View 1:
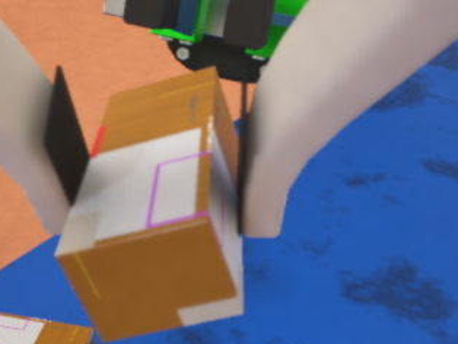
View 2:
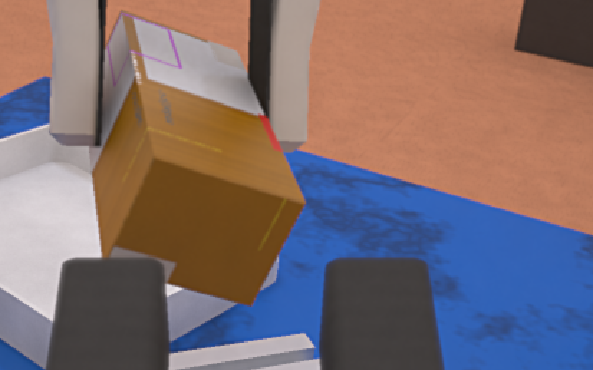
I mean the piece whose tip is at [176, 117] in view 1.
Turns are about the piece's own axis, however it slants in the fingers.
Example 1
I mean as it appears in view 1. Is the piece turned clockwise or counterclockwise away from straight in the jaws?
counterclockwise
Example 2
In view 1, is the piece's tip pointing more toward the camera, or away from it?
away
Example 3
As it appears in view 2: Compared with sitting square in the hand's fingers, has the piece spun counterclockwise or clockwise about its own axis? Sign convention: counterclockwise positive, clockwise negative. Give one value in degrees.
-17.1
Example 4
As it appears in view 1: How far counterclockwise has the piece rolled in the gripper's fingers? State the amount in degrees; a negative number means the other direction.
17.1
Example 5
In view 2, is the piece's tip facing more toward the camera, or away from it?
toward
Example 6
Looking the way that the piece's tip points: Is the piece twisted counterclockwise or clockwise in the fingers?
counterclockwise
